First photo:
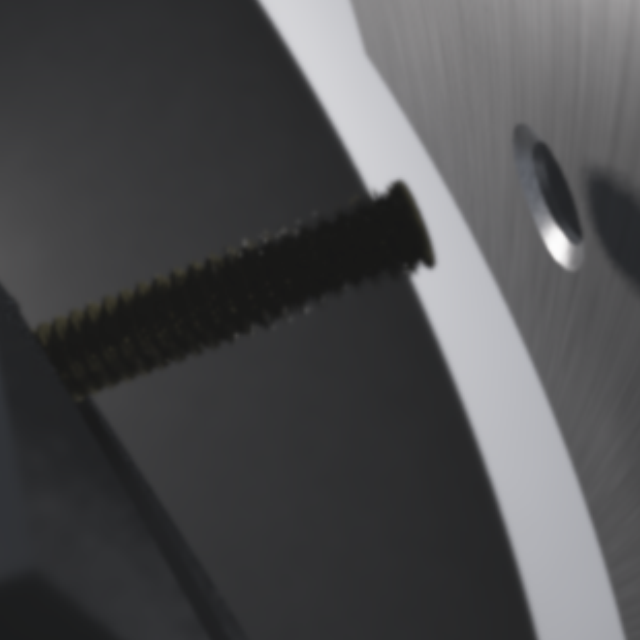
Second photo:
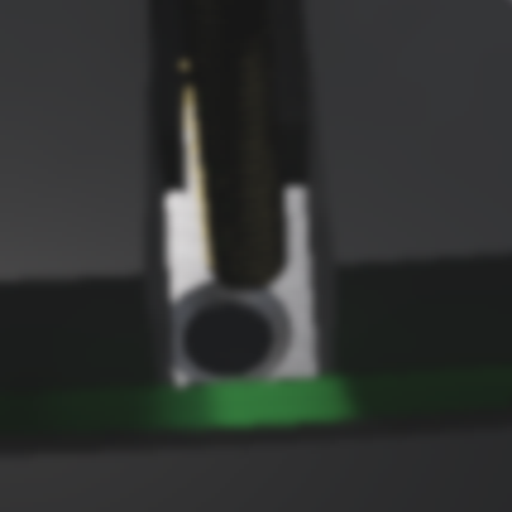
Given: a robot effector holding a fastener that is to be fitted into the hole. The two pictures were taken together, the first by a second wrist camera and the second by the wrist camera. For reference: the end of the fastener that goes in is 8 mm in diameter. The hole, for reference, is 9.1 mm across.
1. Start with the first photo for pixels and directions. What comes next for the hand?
Shift the fastener 1.8 mm down in the image and 1.5 mm away from the camera. Then guide it straight in.
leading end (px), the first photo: (419, 222)
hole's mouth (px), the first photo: (547, 197)
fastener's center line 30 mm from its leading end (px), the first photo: (93, 348)
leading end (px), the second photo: (247, 260)
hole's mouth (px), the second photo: (227, 332)
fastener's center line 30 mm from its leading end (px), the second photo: (230, 34)
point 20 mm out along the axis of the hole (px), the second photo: (216, 209)
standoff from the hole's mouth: 11.8 mm
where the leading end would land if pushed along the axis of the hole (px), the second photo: (251, 329)
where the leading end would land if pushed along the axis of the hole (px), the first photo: (543, 174)
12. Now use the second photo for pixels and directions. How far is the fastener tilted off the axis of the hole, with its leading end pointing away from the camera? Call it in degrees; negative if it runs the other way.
-1
